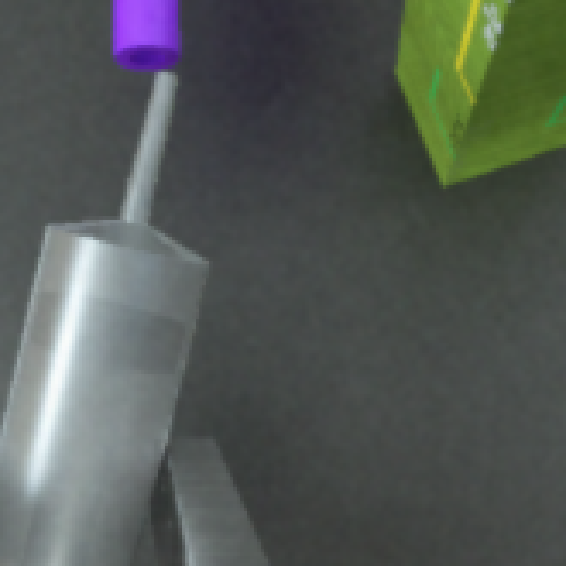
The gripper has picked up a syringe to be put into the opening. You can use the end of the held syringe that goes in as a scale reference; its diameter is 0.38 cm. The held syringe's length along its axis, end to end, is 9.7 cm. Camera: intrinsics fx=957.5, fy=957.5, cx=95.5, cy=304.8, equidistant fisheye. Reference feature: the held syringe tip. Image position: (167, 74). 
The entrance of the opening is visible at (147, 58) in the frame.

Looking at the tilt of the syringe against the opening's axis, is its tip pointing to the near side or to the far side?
near side
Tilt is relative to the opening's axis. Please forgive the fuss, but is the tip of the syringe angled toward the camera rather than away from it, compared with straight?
Yes
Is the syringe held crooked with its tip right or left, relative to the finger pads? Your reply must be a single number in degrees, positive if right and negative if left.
12
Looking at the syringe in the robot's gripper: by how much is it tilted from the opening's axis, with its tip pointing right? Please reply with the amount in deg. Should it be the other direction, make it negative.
14
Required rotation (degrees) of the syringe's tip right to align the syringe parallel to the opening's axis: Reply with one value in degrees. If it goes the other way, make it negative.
-14
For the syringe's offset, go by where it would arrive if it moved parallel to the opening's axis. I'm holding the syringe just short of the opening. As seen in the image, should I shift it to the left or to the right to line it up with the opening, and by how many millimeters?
To the left, 3 mm
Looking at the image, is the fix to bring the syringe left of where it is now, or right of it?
The fix is to bring it left.
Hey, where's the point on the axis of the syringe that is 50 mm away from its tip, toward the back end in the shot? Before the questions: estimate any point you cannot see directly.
(83, 437)
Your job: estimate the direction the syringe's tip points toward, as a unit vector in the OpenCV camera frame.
[0.22, -0.97, -0.11]
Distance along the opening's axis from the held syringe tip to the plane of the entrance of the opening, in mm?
2 mm
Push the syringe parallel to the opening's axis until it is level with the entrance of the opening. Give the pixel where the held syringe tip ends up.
(167, 59)
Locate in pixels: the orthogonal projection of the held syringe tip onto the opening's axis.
(147, 73)
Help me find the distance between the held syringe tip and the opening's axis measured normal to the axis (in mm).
3 mm
